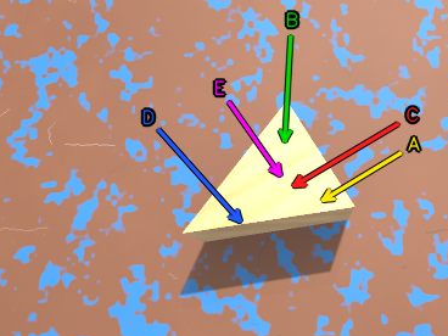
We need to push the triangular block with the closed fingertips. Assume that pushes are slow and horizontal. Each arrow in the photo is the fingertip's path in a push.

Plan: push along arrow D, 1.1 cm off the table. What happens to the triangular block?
It slides, and turns counterclockwise by about 25° (seen from above).
